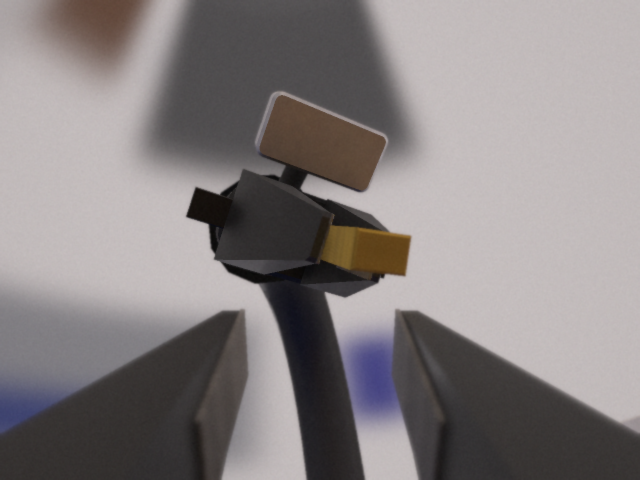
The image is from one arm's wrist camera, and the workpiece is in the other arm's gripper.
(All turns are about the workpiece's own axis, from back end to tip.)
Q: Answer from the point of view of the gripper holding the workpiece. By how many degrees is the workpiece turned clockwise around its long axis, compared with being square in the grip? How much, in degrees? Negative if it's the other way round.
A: 10
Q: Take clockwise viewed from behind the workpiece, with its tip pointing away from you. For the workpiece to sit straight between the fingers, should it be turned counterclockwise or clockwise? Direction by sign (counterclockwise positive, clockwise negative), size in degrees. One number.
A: 10
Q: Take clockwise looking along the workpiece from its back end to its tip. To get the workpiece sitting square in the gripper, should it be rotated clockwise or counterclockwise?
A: Counterclockwise
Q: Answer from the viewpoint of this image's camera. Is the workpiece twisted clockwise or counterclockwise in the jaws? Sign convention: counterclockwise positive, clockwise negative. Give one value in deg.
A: 10
